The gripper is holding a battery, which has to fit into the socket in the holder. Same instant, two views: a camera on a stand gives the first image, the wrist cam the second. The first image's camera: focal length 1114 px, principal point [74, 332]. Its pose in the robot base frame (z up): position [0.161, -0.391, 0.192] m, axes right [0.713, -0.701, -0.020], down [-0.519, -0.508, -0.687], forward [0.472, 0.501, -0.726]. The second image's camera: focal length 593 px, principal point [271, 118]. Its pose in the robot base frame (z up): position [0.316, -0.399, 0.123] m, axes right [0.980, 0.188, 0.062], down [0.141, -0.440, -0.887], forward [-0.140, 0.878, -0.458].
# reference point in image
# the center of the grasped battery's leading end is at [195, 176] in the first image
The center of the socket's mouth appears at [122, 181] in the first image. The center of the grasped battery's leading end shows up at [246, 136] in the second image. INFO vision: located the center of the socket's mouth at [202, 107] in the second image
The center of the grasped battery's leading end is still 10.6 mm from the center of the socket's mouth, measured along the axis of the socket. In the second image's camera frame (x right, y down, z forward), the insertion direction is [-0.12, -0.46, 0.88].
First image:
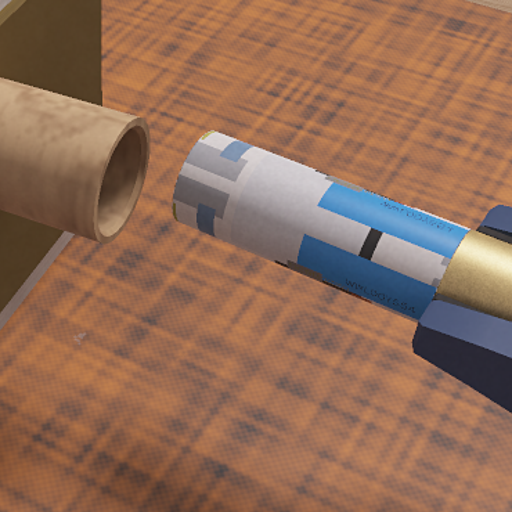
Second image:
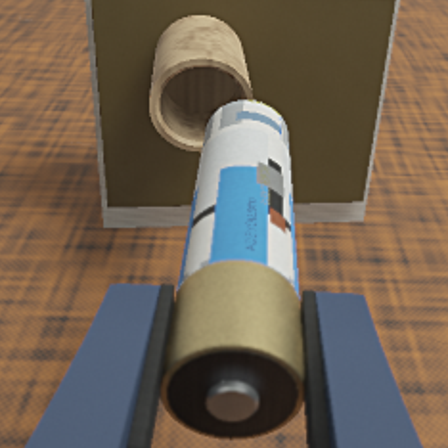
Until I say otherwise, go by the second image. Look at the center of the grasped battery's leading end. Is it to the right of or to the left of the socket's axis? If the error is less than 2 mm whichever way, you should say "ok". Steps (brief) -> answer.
Leading end at [246, 136], socket at [202, 107]
Gap along the axis ≈ 10.6 mm
Pushed straight in, it lands at [242, 114]
Its miss has a component of 39.7 px to the right
Scale that way ≈ 4.27 px/mm
Offset = 39.7 / 4.27 = 9.3 mm
=> right

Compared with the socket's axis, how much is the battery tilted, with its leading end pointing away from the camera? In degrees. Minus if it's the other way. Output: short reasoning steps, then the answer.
Leading end at [246, 136]
50 mm back along its center line: [237, 306]
If it were straight, that would be at [276, 302]
The difference has a component of 0.5 px further from the camera
At about 5.0 px/mm, that's 0.5 / 5.0 = 0.1 mm
Its tail end leans asin(0.1 / 50) = 0° that way
=> 0

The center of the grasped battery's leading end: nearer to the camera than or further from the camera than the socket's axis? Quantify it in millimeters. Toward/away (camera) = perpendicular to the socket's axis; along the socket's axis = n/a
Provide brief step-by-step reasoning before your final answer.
The second image: leading end at [246, 136], socket at [202, 107]
The first image: leading end at [195, 176], socket at [122, 181]
Let g be the gap along the axis, d the offset away from the second image's camera, and s the offset to the right in the second image
s ≈ 9.3 mm
In the second image it looks 6.9 mm out along the axis: 0.45 g + 0.89 d - 0.07 s = 6.9
In the first image it looks 12.8 mm out along the axis: 0.94 g + 0.25 d + 0.22 s = 12.8
Solving: g = 10.6 mm, d = 3.1 mm
=> 3.1 mm further

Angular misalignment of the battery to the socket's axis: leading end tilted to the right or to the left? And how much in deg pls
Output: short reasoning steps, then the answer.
Leading end at [246, 136]
50 mm back along its center line: [237, 306]
If it were straight, that would be at [276, 302]
The difference has a component of 39.0 px to the left
At about 6.81 px/mm, that's 39.0 / 6.81 = 5.7 mm
Its tail end leans asin(5.7 / 50) = 7° that way, so its leading end points to the right
=> 7° right
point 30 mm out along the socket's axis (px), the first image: [275, 228]
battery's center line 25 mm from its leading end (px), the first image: [315, 224]
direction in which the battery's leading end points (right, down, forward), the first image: [-0.83, -0.41, 0.38]
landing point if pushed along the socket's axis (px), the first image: [144, 161]
